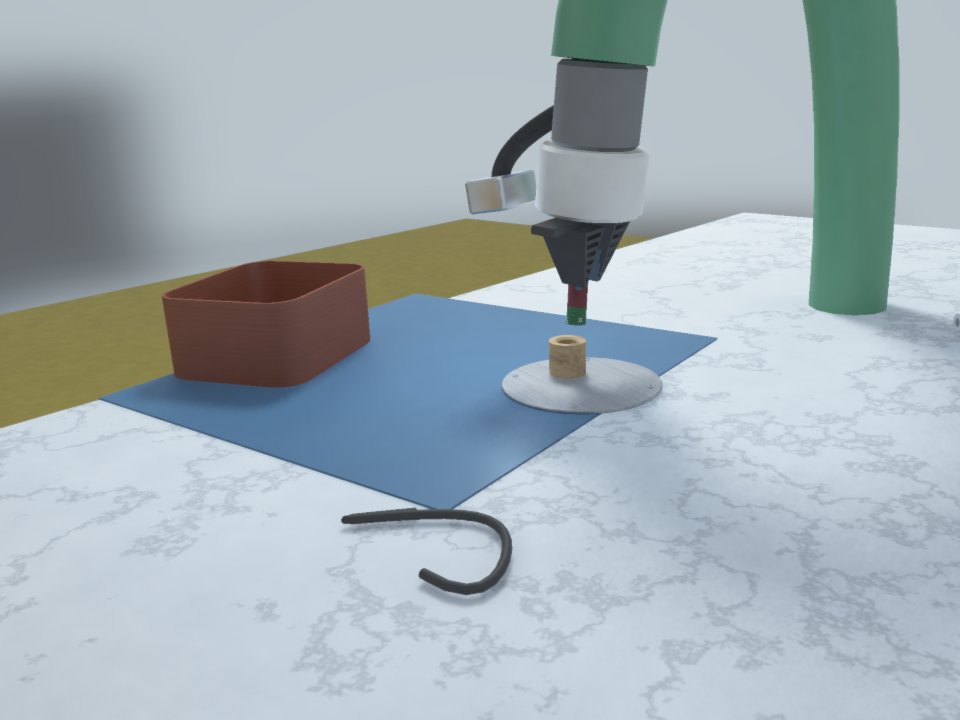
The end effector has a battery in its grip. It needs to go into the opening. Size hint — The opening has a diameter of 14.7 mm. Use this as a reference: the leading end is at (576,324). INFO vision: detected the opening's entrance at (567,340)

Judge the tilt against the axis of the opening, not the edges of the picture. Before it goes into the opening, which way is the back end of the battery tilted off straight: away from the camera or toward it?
The back end is tilted 8° away from the camera.
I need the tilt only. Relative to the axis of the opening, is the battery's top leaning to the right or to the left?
right
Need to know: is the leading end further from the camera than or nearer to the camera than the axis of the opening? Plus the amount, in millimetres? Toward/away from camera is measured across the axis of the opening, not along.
Hard to tell from this view: somewhere between 13.0 mm nearer and 2.0 mm nearer. A closer look or another angle would help.
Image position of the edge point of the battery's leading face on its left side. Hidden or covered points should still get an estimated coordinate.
(566,323)
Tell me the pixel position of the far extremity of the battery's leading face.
(575,322)
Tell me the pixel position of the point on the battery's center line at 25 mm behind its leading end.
(577,289)
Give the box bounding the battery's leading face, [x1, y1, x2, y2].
[566, 322, 585, 325]
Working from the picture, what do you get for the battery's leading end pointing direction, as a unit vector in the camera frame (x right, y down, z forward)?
[-0.03, 0.98, 0.18]
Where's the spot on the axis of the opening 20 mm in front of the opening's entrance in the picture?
(567,313)
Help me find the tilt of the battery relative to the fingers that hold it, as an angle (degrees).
11°
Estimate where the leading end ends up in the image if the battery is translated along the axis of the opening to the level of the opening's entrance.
(576,341)
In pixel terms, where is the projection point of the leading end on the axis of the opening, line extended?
(567,322)
